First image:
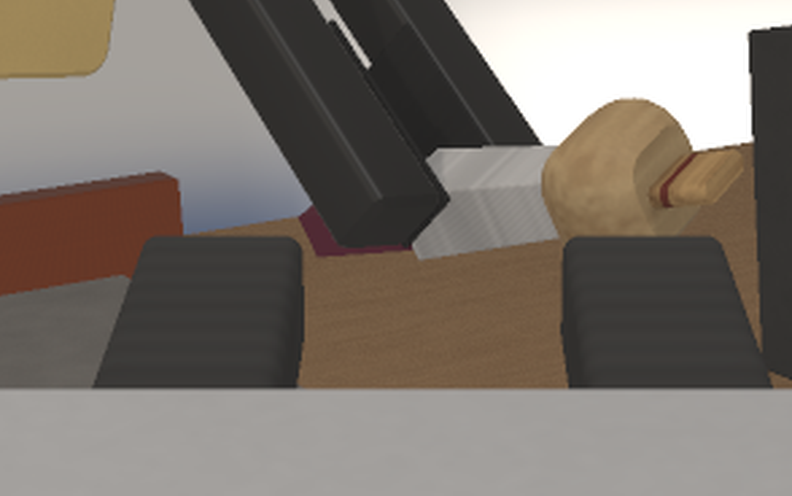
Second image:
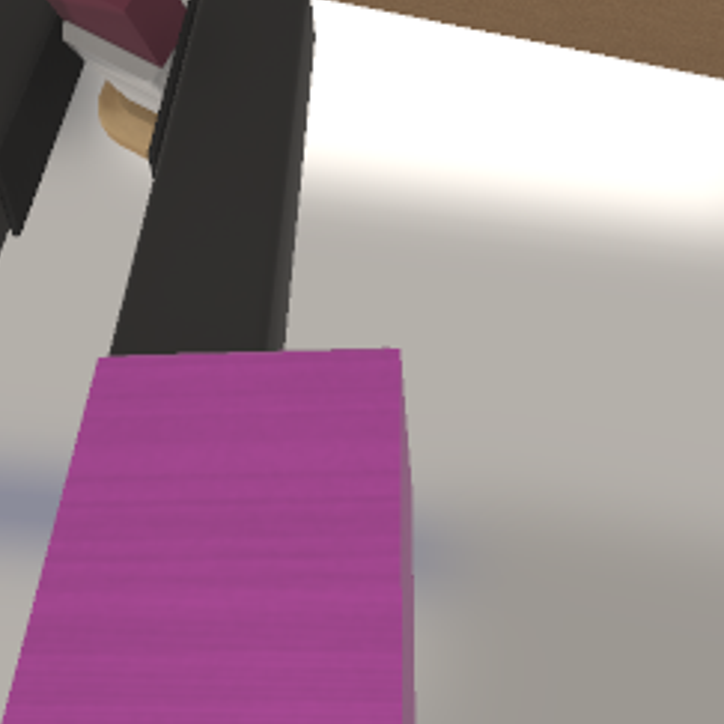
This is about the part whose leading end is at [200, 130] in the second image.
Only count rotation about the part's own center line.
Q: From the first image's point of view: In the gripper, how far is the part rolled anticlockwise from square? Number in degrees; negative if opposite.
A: 29
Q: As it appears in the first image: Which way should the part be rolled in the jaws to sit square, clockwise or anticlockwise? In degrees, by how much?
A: 29 degrees clockwise
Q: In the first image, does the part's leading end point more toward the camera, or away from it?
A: Toward
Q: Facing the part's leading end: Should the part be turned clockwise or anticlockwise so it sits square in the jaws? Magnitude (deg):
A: 29 degrees clockwise
